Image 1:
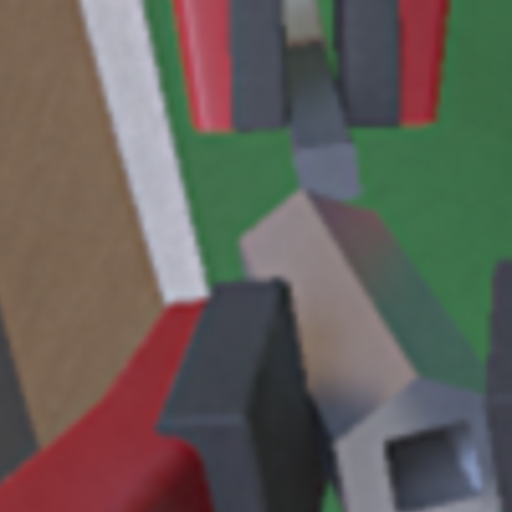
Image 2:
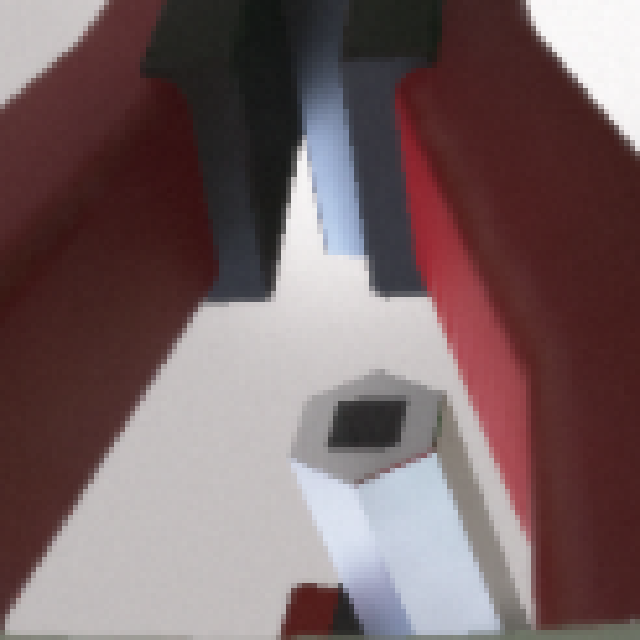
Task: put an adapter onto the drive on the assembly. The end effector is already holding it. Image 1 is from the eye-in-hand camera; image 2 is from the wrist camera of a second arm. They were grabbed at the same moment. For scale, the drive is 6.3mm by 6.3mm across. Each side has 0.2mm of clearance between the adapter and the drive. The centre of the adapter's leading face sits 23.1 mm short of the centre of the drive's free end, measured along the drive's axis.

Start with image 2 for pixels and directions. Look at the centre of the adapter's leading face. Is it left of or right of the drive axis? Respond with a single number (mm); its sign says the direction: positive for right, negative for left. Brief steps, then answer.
Leading end at (367, 423), drive at (368, 232)
Gap along the axis ≈ 23.1 mm
Pushed straight on, it lands at (328, 229)
Its miss has a component of 38.9 px left
Scale that way ≈ 12.13 px/mm
Offset = 38.9 / 12.13 = 3.2 mm
Answer: -3.2

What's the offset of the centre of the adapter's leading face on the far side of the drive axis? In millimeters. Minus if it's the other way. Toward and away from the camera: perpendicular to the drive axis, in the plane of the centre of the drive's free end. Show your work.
Image 2: leading end at (367, 423), drive at (368, 232)
Image 1: leading end at (313, 262), drive at (328, 173)
Let g be the gap along the axis, d the offset away from image 2's camera, and s the offset to the right in image 2
s ≈ -3.2 mm
In image 2 it looks 17.4 mm out along the axis: 0.78 g - 0.62 d - 0.01 s = 17.4
In image 1 it looks 7.9 mm out along the axis: 0.34 g + 0.87 d + 0.34 s = 7.9
Solving: g = 23.3 mm, d = 1.2 mm
Answer: 1.2

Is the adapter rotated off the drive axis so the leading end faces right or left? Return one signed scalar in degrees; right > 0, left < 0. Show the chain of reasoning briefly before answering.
Leading end at (367, 423)
30 mm back along its center line: (448, 627)
If it were straight, that would be at (411, 626)
The difference has a component of 35.8 px right
At about 10.14 px/mm, that's 35.8 / 10.14 = 3.5 mm
Its back end leans asin(3.5 / 30) = 7° that way, so its leading end points left
Answer: -7
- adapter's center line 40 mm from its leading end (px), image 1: (421, 450)
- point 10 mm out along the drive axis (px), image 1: (336, 206)
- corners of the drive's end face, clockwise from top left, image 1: (294, 150), (353, 141), (361, 196), (303, 205)
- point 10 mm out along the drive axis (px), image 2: (384, 321)
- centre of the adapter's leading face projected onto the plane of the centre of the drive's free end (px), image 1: (297, 180)
